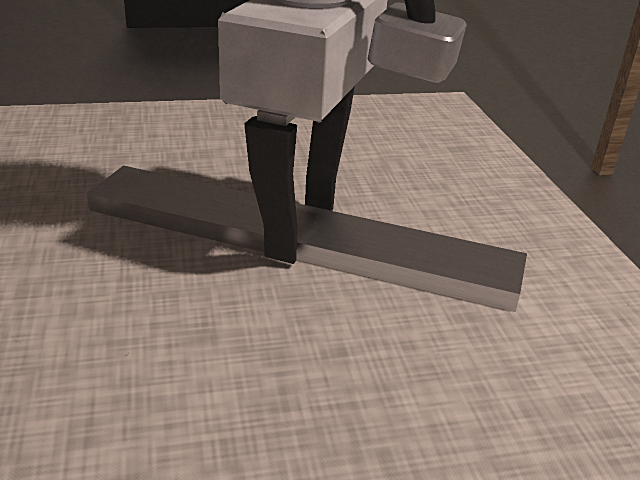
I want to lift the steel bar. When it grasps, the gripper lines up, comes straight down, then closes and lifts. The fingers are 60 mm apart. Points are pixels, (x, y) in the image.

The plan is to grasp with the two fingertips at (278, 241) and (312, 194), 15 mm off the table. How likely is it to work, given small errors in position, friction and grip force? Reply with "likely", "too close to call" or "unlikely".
unlikely
